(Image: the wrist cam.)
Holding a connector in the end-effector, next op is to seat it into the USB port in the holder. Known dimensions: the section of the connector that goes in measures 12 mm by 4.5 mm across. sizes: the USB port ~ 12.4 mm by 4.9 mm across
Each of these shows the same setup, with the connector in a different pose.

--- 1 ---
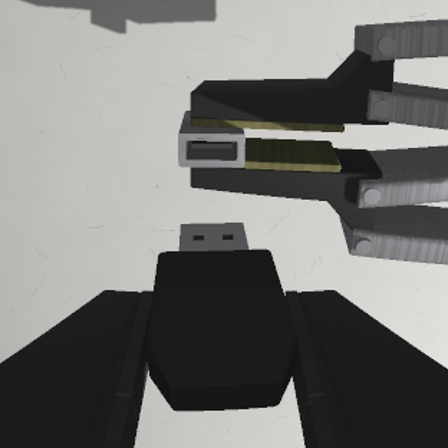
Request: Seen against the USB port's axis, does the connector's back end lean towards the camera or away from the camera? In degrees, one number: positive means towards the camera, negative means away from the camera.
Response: 0
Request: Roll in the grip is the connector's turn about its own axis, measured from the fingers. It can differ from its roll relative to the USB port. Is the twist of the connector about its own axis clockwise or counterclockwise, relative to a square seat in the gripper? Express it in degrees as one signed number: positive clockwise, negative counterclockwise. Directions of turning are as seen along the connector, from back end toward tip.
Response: 0
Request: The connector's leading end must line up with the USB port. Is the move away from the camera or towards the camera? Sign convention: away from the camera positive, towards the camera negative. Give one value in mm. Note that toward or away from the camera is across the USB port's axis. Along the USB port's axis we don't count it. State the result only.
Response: -8.8
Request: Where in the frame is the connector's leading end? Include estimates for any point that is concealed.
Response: (212, 232)

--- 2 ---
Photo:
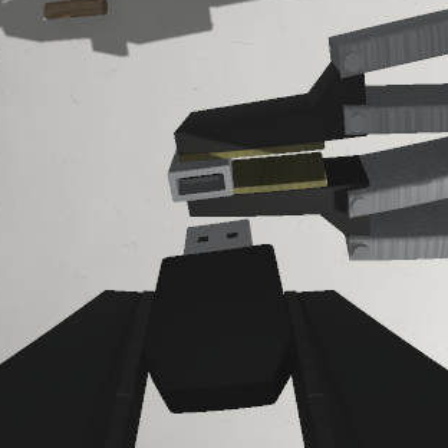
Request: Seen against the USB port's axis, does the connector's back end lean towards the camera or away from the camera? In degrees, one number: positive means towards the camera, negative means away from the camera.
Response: +1
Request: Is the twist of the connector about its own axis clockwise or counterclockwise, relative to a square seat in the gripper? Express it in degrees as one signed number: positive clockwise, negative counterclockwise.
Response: -9
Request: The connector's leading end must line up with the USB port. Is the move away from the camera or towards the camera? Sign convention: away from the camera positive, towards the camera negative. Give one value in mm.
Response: +2.5
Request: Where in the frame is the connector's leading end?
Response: (219, 232)

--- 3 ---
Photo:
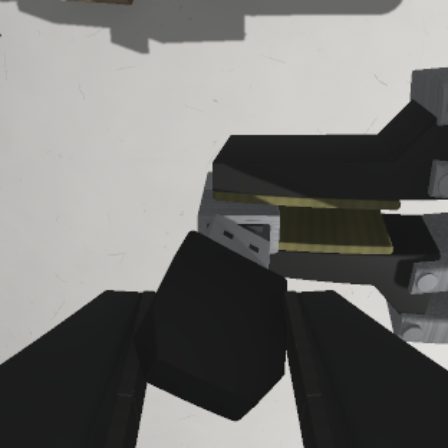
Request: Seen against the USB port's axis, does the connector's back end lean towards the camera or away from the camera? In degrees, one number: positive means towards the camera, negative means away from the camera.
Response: +1
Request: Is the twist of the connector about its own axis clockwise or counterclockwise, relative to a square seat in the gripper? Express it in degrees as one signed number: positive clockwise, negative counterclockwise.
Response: +28
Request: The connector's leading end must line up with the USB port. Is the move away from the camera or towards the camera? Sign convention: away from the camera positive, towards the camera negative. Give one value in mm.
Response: 0.0
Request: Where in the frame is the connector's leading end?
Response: (238, 236)

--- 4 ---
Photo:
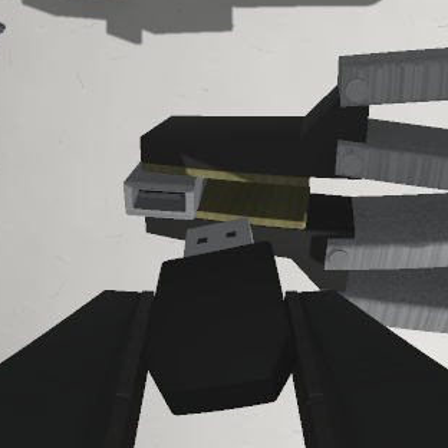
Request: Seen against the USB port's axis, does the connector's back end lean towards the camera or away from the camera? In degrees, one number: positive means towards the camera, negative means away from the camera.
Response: +2
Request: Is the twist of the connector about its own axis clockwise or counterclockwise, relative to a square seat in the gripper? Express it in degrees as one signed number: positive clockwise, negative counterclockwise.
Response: -14
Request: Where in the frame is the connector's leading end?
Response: (219, 232)

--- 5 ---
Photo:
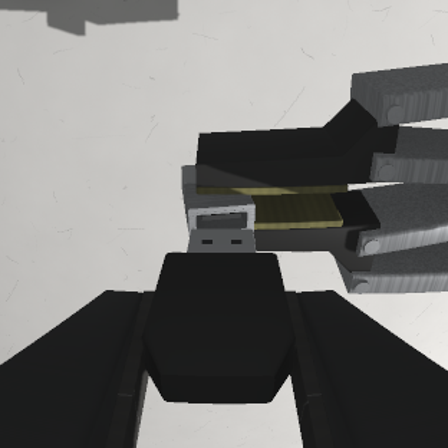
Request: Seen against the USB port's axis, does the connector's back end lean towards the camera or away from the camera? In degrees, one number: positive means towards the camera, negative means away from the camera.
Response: +11
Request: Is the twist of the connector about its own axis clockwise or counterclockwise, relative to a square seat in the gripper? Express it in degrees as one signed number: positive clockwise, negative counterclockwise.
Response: 0
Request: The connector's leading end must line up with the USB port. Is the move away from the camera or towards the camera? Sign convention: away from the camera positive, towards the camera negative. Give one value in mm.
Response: +7.8
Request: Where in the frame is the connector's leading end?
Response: (222, 239)

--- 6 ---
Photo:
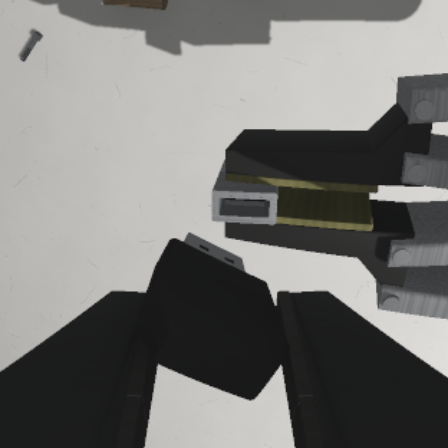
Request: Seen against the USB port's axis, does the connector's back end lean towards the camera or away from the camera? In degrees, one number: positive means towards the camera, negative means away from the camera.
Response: +15
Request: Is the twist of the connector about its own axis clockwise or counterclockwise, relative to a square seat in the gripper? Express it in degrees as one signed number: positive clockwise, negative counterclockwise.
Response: +28
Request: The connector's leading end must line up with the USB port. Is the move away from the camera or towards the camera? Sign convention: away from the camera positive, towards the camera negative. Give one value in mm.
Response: -1.1
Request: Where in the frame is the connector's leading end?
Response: (210, 254)
